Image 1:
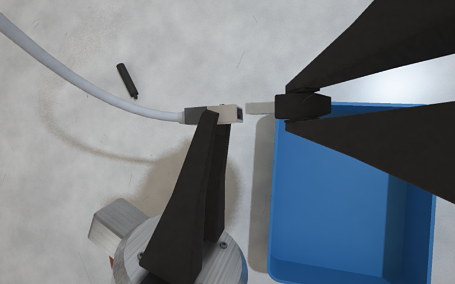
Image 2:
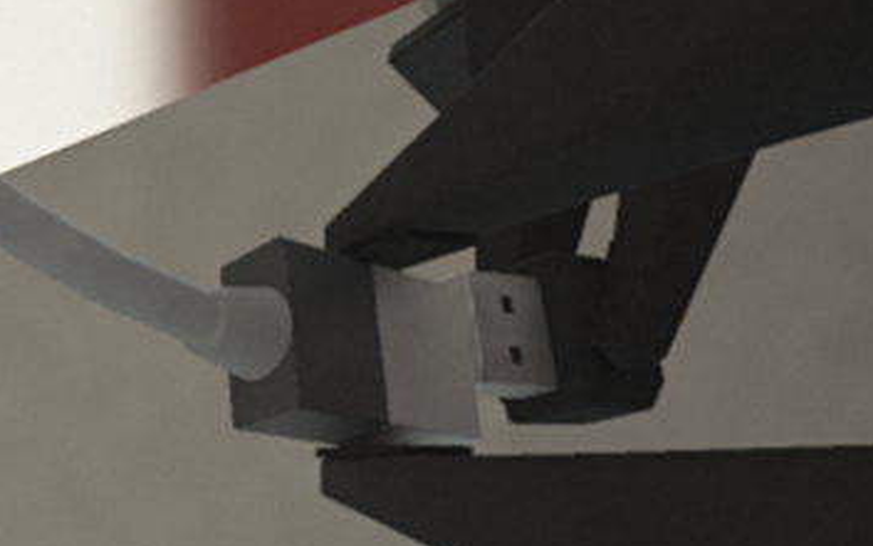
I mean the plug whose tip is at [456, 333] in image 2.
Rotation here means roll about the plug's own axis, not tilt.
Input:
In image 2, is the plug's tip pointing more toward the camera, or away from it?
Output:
toward
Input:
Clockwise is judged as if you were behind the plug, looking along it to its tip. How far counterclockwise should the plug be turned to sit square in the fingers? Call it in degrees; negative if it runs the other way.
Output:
-2.6
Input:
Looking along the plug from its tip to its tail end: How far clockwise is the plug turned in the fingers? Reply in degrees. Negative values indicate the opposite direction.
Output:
2.6
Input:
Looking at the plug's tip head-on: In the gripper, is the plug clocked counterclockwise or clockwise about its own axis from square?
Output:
clockwise
